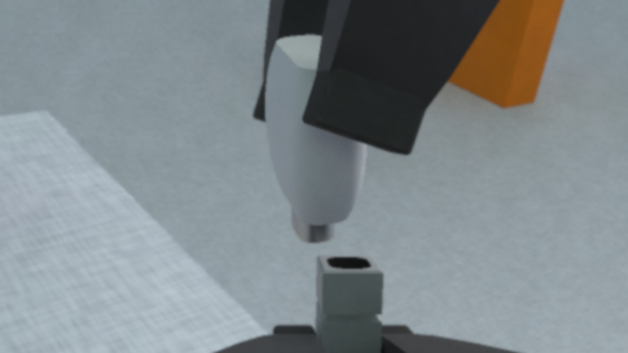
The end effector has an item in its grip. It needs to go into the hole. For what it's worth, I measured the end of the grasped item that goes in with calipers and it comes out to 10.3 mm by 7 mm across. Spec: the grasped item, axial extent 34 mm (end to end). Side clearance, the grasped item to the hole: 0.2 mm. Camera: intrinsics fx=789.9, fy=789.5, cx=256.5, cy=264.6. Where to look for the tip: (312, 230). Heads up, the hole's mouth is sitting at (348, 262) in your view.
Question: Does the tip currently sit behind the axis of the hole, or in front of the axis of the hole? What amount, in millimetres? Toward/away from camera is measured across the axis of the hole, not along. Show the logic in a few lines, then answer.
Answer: Tip at (312, 230), hole at (348, 262)
Gap along the axis ≈ 3.8 mm
Pushed straight in, it lands at (312, 250)
Its miss has a component of 11.5 px away from the viewer
Scale that way ≈ 1.08 px/mm
Offset = 11.5 / 1.08 = 10.6 mm
Answer: behind, 10.6 mm
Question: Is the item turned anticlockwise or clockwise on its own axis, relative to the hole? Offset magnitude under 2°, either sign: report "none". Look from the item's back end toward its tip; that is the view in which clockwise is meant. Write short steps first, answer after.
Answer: Across its tip, its midline runs from (295, 233) to (329, 228)
Matched to the hole, that would run from (295, 231) to (330, 230)
So it's rolled about 12° anticlockwise
Answer: anticlockwise
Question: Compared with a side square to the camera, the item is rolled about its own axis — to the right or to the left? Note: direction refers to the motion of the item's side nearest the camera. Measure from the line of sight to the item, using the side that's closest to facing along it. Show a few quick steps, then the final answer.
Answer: Across its tip, its midline runs from (295, 233) to (329, 228)
Square to the camera, that would run from (295, 230) to (330, 230)
So it's rolled about 16° to the right
Answer: right
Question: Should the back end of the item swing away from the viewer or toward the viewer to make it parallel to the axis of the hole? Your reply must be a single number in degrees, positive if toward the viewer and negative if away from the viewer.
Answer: -19
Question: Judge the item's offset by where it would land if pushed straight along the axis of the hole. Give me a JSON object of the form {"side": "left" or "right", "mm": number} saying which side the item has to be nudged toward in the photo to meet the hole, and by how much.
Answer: {"side": "right", "mm": 6.7}
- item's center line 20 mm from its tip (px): (312, 131)
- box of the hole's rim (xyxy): [326, 256, 371, 269]
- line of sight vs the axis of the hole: 78°
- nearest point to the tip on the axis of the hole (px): (349, 241)
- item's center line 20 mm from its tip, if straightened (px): (314, 124)
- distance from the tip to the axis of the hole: 12.6 mm
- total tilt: 19°
